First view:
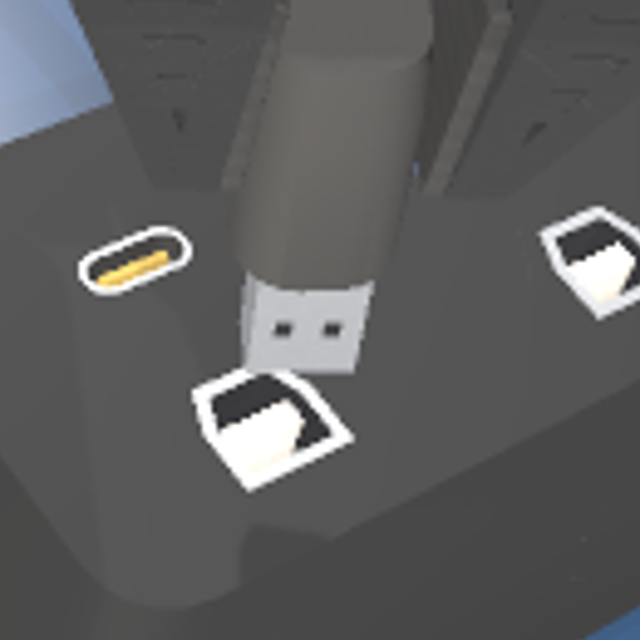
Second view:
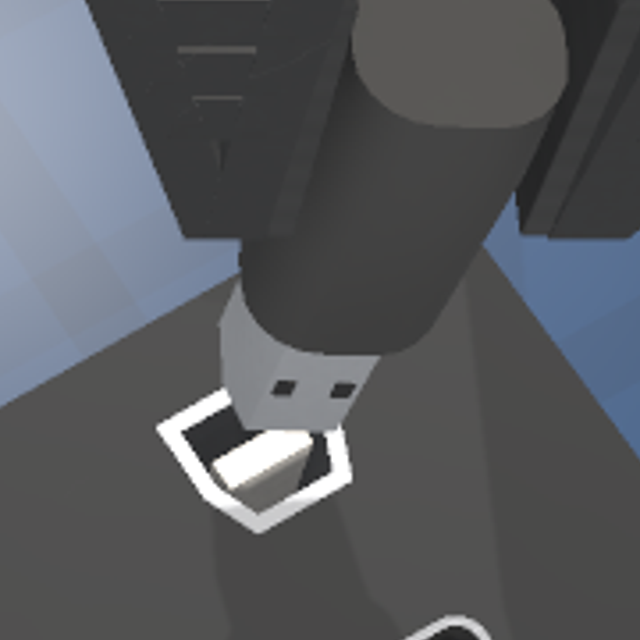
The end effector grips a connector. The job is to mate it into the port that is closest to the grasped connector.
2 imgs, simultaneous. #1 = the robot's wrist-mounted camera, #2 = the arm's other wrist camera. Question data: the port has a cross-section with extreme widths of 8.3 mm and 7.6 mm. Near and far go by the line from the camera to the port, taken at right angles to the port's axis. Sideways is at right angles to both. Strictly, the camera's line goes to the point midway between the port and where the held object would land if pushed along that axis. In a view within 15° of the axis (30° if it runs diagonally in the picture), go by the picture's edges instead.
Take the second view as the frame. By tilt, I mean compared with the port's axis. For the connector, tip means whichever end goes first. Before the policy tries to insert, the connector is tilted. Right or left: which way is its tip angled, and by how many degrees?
Left, 5 degrees
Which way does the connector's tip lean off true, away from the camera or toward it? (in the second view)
Toward
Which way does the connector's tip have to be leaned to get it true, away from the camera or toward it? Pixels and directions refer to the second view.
Away
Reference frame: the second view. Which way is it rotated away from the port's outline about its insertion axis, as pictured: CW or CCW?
CW
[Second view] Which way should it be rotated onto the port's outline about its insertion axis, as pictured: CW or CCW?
CCW
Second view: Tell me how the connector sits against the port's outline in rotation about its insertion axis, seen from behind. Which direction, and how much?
Clockwise, 30 degrees
